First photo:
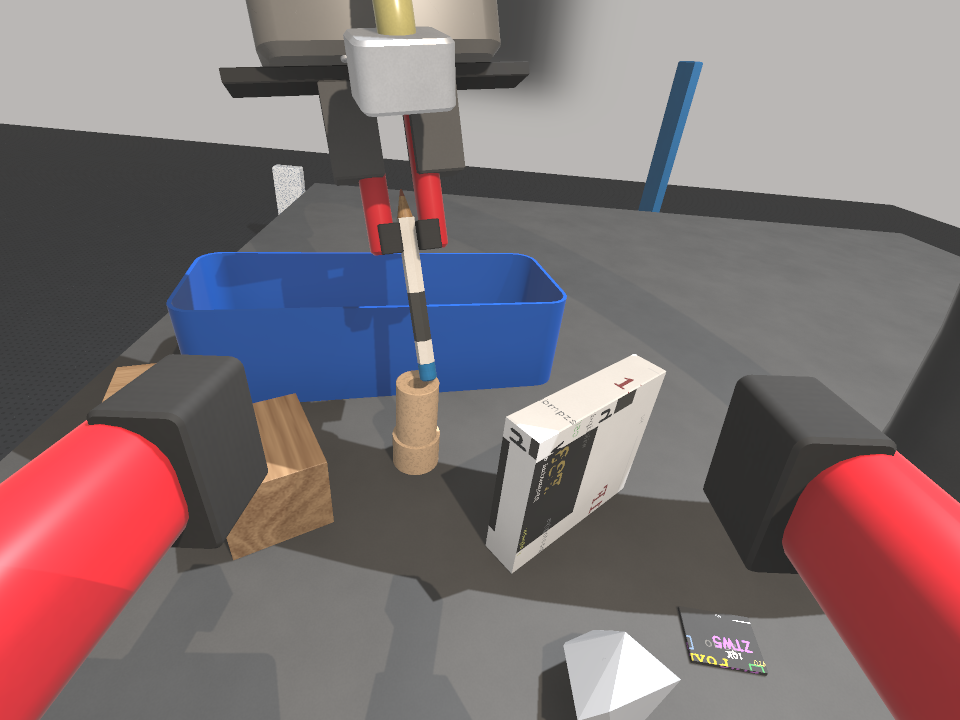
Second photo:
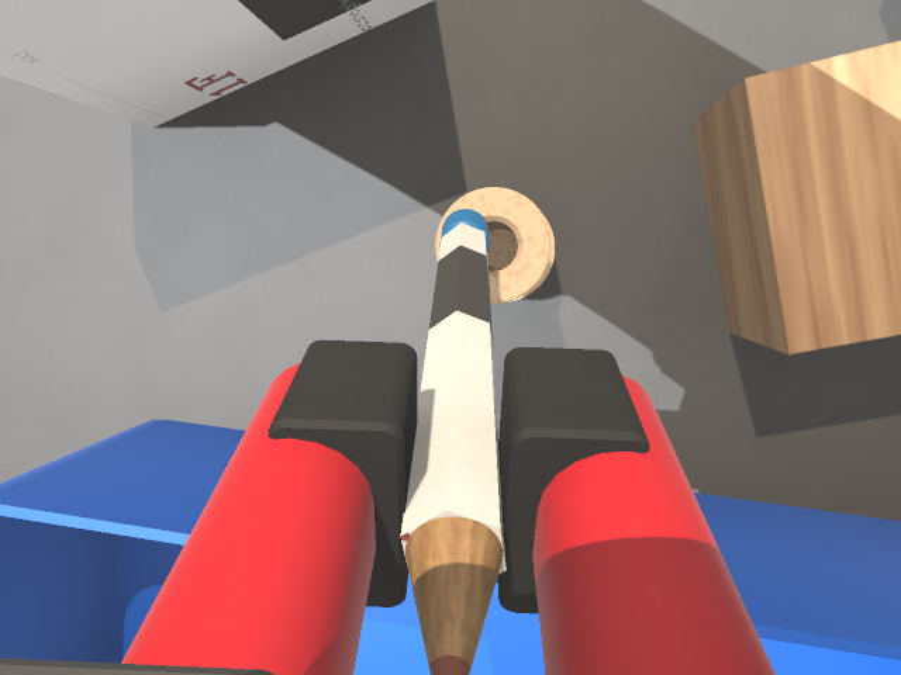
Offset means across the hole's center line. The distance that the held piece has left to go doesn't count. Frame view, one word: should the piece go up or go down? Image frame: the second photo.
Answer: down
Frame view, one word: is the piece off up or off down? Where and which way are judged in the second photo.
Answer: up
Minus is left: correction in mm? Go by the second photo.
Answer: 5.2 mm
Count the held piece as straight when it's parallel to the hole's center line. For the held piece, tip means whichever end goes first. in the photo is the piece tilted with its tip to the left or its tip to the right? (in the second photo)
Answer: left
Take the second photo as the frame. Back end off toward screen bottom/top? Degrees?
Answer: Toward screen bottom, 20°
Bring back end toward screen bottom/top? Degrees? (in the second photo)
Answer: Toward screen top, 20°
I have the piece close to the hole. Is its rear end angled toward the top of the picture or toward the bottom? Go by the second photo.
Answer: Bottom
